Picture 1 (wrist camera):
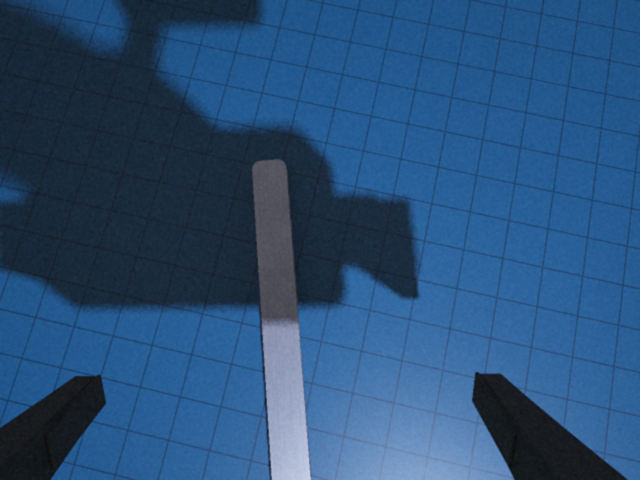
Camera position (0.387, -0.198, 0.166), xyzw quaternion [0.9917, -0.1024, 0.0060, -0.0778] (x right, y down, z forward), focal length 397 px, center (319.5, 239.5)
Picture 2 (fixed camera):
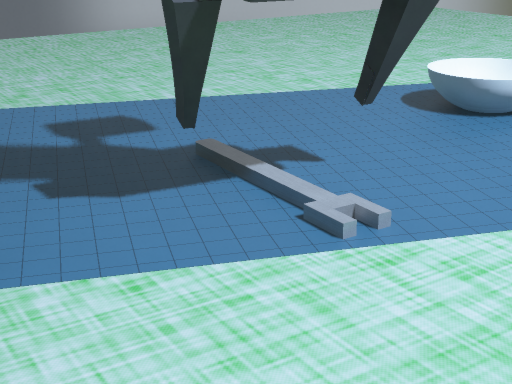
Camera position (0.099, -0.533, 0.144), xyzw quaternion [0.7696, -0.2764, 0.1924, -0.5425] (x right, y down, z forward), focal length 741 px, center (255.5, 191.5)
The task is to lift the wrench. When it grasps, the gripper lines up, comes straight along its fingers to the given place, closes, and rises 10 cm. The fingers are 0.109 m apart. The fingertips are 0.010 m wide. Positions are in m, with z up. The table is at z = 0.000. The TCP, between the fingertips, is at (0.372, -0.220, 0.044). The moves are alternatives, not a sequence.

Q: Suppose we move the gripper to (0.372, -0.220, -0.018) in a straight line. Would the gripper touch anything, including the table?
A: Yes.

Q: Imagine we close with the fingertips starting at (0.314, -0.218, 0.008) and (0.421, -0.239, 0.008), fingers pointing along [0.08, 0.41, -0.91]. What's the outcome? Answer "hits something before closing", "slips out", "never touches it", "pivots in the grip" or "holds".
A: holds

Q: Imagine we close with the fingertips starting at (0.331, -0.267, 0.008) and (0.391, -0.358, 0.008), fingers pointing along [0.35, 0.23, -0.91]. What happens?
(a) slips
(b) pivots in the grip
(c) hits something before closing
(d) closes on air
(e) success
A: a

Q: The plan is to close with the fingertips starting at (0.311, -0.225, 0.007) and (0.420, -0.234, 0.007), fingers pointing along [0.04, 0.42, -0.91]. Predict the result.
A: It's held firmly, and lifts cleanly.

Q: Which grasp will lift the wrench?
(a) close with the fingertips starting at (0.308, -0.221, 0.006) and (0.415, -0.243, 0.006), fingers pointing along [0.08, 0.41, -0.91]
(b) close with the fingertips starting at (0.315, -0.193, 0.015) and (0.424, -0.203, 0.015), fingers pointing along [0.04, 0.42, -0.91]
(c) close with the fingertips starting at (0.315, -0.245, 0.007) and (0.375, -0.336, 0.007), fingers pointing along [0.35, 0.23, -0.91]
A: (a)

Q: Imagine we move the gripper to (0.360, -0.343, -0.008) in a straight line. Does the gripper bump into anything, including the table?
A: Yes.
